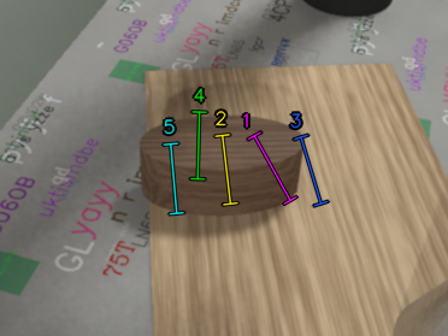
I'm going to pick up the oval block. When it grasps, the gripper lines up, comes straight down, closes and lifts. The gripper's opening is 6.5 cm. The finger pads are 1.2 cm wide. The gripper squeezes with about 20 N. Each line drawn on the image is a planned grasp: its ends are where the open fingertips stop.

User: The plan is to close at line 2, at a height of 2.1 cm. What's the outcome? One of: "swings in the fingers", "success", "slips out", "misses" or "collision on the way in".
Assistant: success
